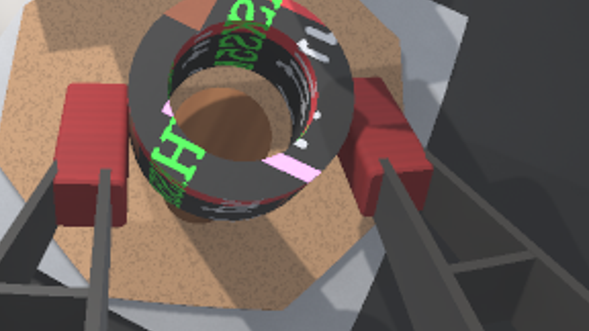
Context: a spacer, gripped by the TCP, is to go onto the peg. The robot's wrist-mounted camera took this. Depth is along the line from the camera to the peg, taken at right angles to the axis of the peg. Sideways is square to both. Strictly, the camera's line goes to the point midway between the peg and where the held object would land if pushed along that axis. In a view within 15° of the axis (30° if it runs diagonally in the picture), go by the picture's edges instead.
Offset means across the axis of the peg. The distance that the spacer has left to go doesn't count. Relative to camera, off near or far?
Near
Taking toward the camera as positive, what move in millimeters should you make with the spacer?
-1.1 mm
